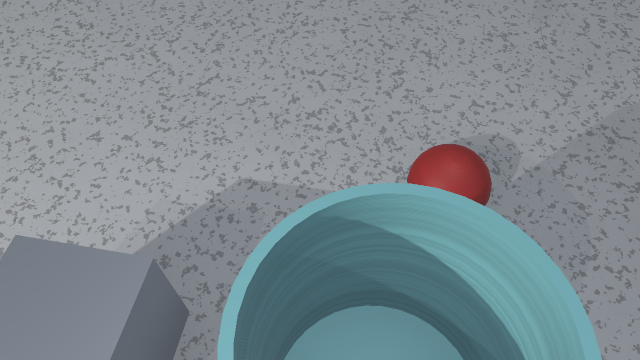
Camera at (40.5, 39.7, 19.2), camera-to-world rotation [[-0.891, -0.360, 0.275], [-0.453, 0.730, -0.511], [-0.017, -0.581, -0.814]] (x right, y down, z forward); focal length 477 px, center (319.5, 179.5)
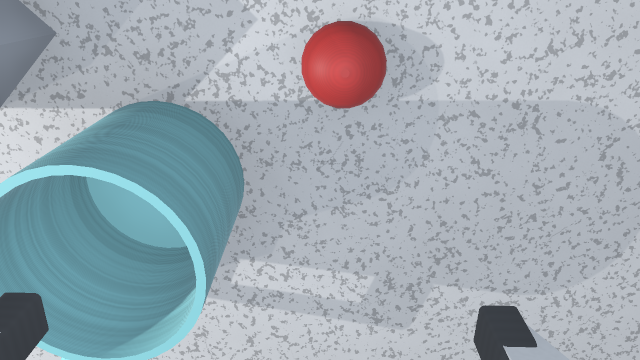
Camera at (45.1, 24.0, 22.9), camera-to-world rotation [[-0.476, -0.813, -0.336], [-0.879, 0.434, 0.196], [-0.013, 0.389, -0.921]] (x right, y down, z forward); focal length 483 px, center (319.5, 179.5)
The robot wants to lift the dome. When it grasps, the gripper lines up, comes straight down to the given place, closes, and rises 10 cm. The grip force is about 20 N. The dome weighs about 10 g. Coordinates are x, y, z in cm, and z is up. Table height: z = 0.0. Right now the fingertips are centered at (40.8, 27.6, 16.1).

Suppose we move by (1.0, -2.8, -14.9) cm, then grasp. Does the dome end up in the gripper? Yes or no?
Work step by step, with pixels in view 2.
Open fingertips: (260, 55) and (431, 59)
Their height above the table: 1.2 cm
Way in: clear.
The fingers overlap it by 0.7 cm from their tips.
They meet a corner or a slope.
That's too steep for friction to hold.
Answer: No
